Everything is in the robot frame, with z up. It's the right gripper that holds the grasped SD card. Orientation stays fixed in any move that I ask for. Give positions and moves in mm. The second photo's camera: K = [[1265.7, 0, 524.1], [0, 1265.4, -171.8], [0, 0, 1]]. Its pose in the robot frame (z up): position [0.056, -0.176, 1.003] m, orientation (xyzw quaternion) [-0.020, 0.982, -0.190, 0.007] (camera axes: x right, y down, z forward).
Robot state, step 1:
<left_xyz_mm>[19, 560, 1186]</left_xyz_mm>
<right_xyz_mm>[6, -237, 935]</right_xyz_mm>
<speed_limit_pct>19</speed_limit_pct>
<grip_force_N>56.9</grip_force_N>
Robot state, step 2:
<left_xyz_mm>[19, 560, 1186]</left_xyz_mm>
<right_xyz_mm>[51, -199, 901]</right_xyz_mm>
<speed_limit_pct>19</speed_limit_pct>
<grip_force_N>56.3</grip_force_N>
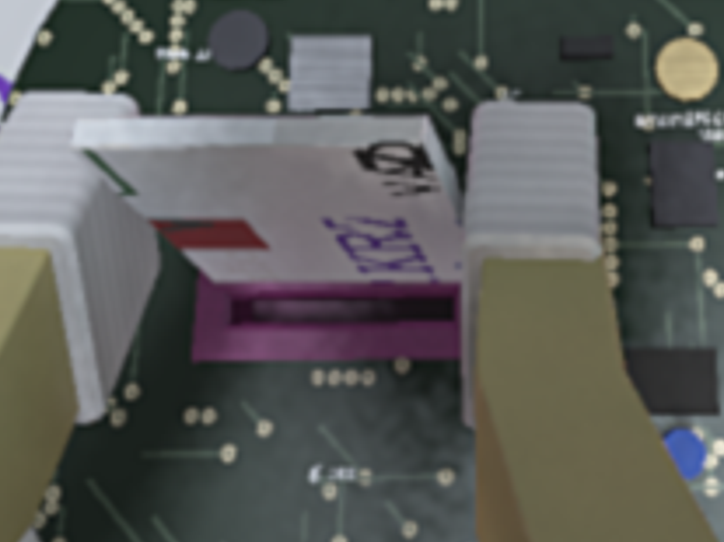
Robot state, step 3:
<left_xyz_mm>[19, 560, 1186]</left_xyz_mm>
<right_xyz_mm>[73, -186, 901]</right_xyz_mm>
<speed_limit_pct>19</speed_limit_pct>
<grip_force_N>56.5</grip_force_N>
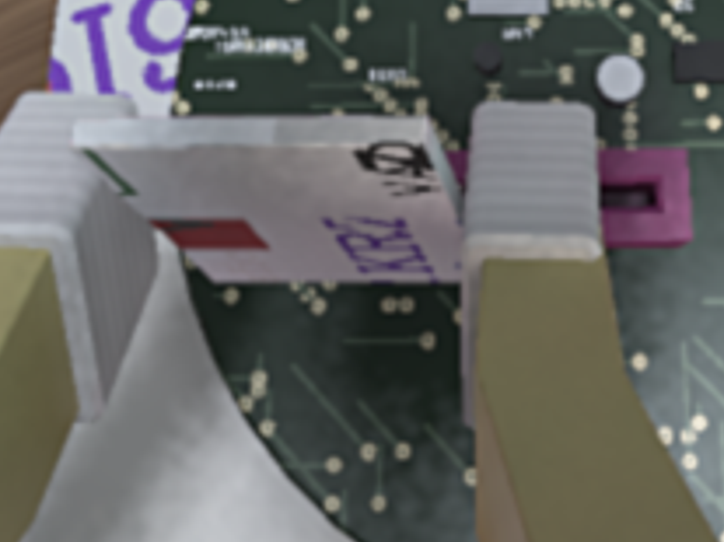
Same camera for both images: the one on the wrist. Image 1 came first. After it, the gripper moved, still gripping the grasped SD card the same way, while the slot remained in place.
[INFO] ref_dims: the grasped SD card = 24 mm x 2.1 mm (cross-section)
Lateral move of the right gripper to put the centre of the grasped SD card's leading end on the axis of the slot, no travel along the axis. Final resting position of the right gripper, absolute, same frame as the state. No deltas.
[56, -196, 901]
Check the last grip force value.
56.5 N
